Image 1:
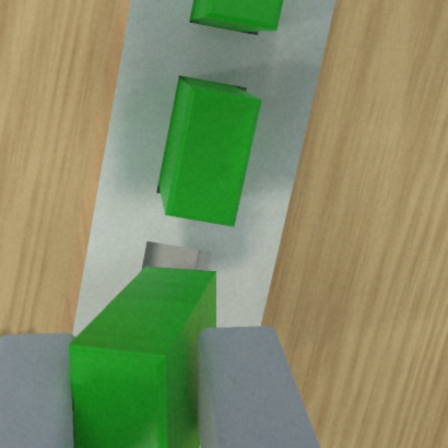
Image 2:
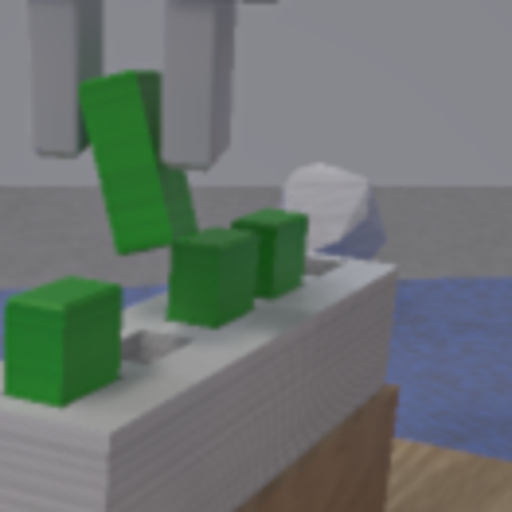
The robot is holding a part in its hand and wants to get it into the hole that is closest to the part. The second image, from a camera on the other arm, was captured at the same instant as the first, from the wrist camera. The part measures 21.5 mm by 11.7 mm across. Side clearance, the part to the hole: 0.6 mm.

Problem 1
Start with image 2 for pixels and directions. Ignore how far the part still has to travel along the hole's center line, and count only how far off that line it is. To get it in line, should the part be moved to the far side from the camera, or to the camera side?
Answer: To the camera side, 3.2 mm.
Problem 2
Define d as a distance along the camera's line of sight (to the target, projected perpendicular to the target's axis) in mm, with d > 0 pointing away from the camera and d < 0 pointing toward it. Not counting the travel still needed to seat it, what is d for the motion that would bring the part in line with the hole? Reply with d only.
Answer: -3.2
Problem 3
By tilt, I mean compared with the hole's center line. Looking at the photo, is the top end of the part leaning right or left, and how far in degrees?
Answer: Left, 16.1°
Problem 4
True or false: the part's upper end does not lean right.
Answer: true
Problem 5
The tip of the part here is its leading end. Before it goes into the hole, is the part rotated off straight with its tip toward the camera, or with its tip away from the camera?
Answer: It's rotated with its tip toward the camera.
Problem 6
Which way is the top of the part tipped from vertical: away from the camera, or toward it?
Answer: away
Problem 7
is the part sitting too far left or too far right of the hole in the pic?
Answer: too far right
